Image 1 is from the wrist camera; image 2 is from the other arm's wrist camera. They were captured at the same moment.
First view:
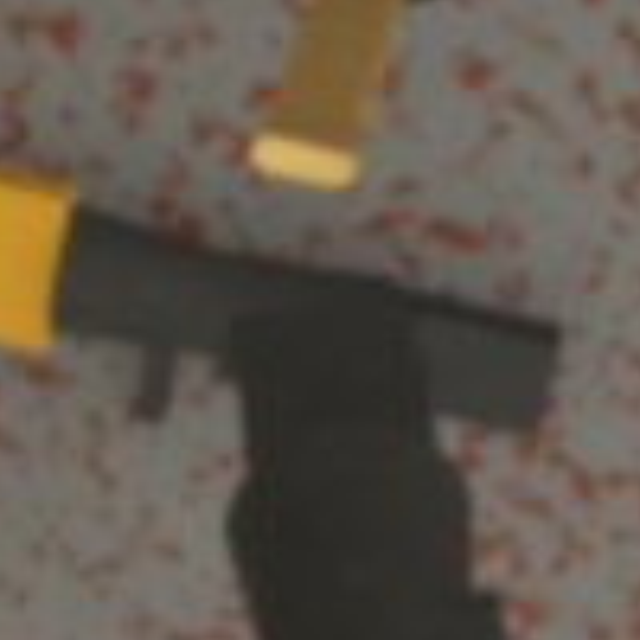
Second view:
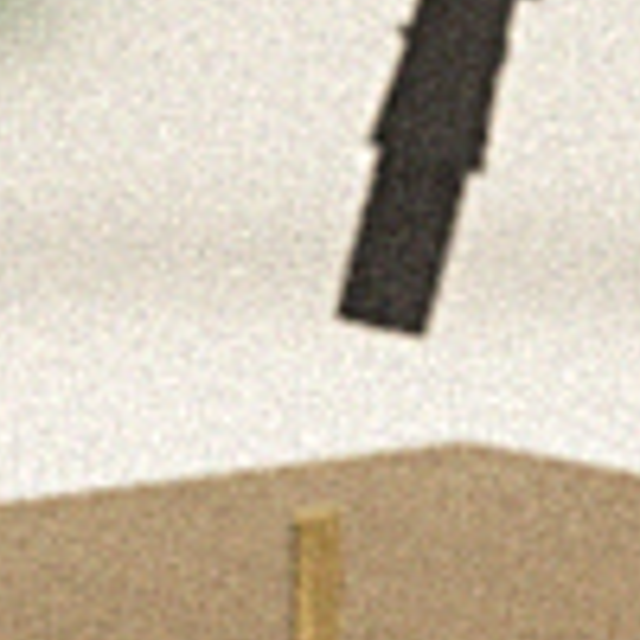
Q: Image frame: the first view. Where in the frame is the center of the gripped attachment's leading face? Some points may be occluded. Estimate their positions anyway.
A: (326, 350)

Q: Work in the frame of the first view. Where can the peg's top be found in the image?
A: (303, 162)

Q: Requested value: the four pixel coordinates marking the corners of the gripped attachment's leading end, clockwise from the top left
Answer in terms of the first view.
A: (229, 312), (412, 292), (420, 388), (240, 407)

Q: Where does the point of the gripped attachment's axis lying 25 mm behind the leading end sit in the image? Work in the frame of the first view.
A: (363, 619)

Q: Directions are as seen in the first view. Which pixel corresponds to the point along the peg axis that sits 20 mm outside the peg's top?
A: (263, 287)

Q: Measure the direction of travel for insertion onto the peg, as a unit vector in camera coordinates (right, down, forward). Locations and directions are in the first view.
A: [0.07, -0.55, 0.83]

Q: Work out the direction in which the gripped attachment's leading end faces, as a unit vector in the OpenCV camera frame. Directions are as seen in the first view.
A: [-0.10, -0.68, 0.73]

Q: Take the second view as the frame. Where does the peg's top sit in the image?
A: (318, 512)

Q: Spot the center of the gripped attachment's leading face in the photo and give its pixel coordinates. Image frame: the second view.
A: (379, 331)

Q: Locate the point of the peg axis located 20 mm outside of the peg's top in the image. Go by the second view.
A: (322, 302)

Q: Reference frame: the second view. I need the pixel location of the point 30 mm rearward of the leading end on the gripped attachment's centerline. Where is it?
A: (460, 25)

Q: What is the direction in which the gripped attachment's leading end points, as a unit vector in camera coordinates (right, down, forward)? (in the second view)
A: [-0.26, 0.97, -0.01]

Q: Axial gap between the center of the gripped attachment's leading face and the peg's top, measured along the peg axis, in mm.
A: 17.4 mm

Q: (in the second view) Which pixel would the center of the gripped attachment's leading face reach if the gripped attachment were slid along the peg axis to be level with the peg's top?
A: (375, 512)

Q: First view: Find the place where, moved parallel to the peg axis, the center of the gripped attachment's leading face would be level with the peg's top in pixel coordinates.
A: (355, 239)

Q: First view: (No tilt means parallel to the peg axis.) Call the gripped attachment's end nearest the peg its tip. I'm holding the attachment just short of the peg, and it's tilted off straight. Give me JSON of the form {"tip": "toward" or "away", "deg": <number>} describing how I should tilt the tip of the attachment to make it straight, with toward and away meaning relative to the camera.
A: {"tip": "away", "deg": 7}

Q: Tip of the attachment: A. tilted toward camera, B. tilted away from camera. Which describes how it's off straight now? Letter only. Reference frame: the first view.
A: A

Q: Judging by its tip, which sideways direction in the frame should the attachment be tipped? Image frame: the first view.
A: Right

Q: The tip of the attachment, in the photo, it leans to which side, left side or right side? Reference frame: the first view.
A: left

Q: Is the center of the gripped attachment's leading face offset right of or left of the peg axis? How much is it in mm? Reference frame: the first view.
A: right, 4.1 mm

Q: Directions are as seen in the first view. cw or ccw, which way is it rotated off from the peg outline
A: ccw

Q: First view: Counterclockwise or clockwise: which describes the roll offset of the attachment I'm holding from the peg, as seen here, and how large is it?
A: Counterclockwise, 17°.

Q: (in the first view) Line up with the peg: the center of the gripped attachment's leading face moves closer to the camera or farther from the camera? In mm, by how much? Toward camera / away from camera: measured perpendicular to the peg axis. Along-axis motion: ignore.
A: closer, 3.5 mm

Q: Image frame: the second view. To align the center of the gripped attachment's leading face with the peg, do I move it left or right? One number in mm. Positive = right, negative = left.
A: -5.4
